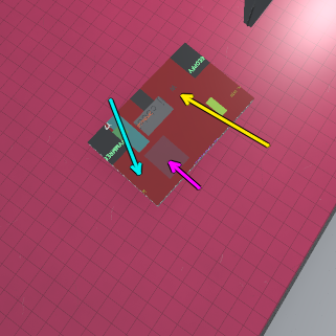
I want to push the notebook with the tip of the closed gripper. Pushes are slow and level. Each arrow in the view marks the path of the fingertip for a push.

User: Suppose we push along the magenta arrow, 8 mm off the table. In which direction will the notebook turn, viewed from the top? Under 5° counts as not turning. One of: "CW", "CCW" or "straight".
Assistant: CW
